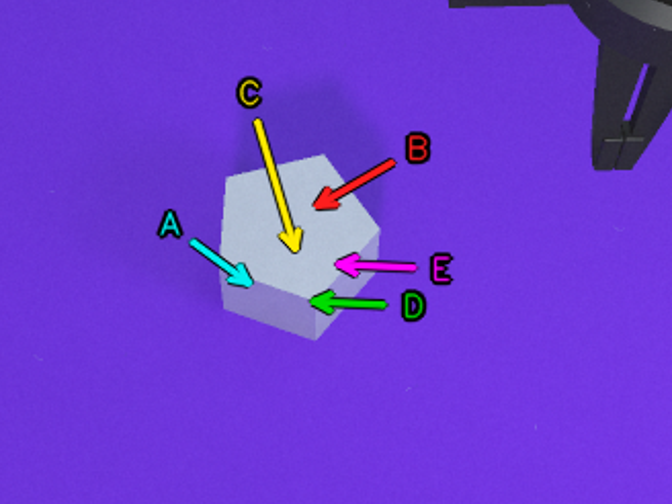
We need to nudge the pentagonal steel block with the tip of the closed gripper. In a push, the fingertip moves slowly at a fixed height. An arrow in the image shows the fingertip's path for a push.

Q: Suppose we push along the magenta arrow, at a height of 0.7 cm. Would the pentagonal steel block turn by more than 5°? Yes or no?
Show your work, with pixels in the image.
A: The push goes from [413, 267] to [339, 264].
In the image, it goes mostly left.
The center of mass is at [293, 247]. Projected to the push's height, it's at [293, 262].
The push's line passes through the center of mass.
Pushing left, through the center of mass, slides it with almost no turn.
Answer: No
